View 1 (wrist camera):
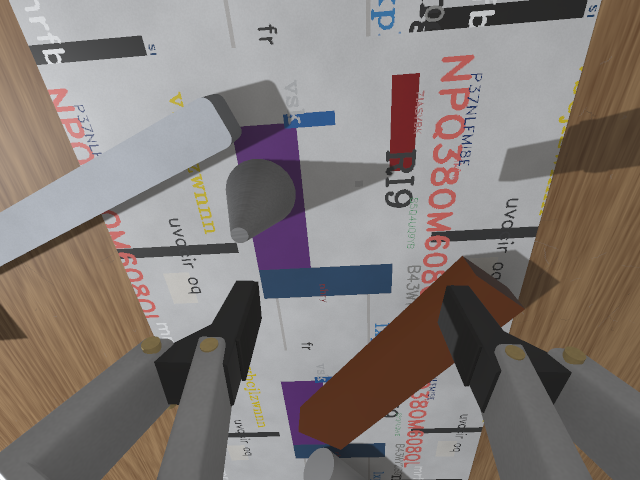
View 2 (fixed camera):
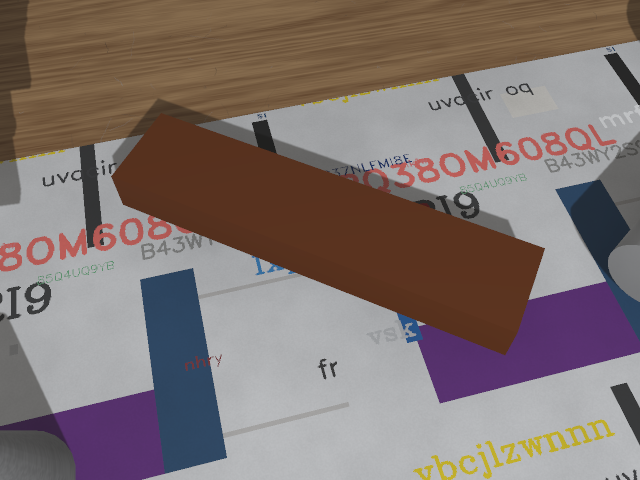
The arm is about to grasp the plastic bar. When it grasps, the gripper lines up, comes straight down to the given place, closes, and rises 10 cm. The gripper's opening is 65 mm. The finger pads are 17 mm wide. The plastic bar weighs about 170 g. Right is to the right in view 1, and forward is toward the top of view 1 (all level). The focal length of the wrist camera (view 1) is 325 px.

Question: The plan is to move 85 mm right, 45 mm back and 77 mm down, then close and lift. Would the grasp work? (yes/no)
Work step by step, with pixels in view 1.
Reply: Open fingertips: [423, 280] and [527, 282]
Their height above the table: 13 mm
Way in: clear.
The fingers overlap it by 9 mm from their tips.
They meet a corner or a slope.
That's too steep for friction to hold.
Answer: no

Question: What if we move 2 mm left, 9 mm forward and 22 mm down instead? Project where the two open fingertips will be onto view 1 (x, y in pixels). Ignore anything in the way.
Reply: [263, 247] and [423, 251]

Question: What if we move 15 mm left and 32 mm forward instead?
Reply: [202, 219] and [409, 224]
